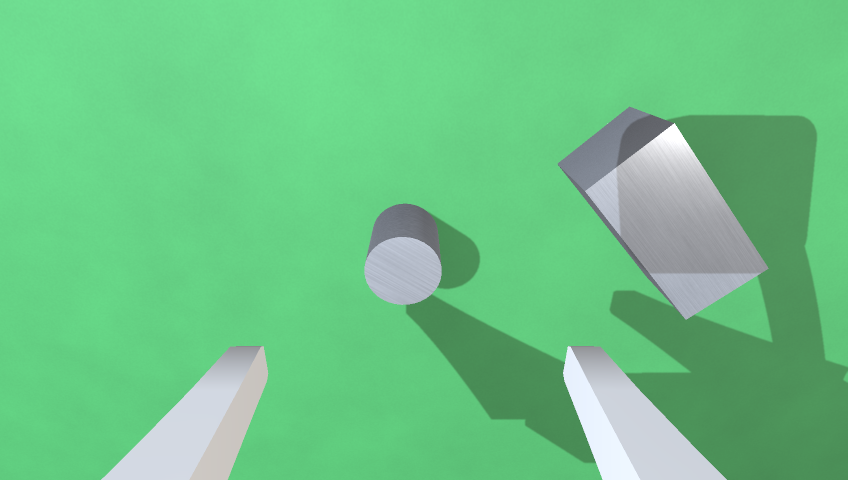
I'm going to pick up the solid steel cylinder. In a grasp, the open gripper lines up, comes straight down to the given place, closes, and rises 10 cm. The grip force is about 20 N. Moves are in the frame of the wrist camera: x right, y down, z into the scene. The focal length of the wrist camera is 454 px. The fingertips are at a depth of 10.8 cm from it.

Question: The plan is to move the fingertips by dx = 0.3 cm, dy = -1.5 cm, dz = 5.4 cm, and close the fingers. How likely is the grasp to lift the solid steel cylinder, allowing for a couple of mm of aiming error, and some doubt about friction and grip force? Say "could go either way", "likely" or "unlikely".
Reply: could go either way

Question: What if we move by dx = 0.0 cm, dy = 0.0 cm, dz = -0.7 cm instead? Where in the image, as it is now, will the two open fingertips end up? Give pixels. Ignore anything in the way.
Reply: (254, 368) and (575, 368)

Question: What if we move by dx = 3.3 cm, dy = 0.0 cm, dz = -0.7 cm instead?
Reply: (404, 367) and (721, 367)

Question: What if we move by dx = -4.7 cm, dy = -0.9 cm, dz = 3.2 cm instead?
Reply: (149, 302) and (381, 302)

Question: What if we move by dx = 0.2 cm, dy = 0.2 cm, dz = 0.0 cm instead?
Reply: (275, 368) and (575, 368)

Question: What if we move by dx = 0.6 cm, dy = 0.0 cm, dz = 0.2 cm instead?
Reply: (295, 357) and (588, 357)
